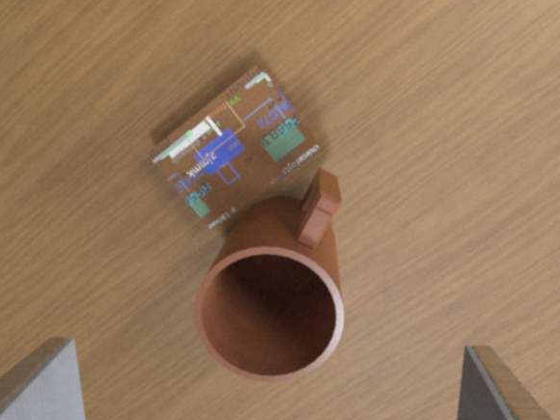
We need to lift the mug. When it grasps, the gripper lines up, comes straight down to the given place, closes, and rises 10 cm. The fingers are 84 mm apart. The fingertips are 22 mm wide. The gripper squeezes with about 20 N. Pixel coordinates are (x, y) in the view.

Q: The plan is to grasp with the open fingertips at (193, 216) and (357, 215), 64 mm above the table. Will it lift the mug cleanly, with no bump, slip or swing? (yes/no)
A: yes
